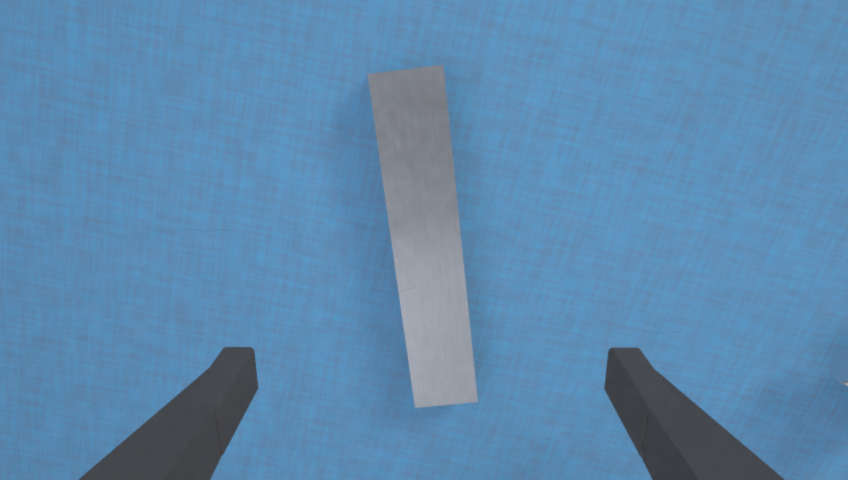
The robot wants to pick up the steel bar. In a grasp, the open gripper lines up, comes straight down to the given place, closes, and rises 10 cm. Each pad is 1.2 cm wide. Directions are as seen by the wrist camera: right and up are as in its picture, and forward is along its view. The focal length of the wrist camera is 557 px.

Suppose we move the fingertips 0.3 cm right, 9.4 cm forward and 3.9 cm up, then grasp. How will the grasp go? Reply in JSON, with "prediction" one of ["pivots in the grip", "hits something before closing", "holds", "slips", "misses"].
{"prediction": "holds"}

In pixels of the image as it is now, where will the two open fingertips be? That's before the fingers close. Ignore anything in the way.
(324, 237) and (544, 237)
